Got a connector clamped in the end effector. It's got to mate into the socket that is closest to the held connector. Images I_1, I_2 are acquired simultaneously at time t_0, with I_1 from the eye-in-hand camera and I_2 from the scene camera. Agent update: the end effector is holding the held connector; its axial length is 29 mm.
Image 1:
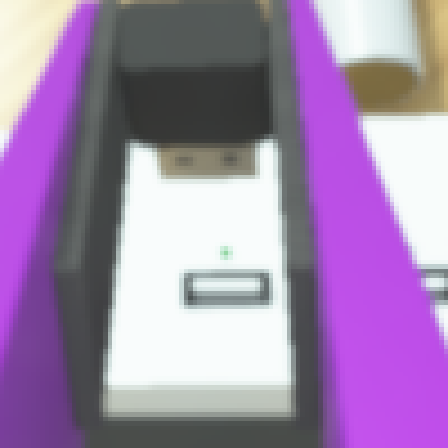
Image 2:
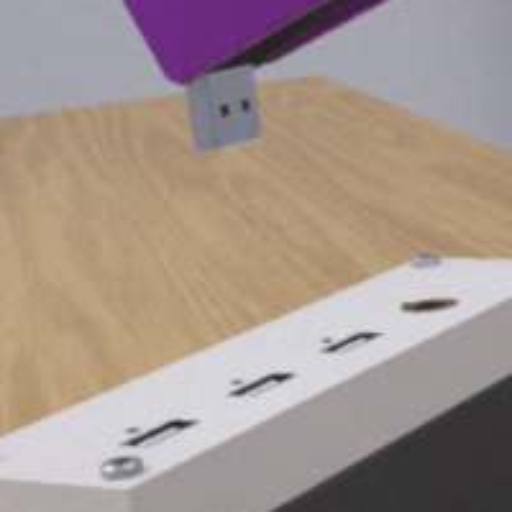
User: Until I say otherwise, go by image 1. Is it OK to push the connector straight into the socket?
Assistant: Yes. It's lined up and straight, so slide it straight in.
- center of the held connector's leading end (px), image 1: (209, 164)
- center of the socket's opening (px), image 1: (226, 288)
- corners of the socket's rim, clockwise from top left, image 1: (182, 272), (269, 271), (271, 305), (183, 306)
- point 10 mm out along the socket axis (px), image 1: (222, 261)
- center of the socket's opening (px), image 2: (262, 384)
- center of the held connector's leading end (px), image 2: (228, 144)
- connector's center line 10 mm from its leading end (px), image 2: (219, 81)
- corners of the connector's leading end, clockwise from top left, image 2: (193, 151), (240, 138), (263, 137), (216, 151)
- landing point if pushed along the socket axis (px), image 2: (262, 384)
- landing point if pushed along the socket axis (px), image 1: (226, 288)
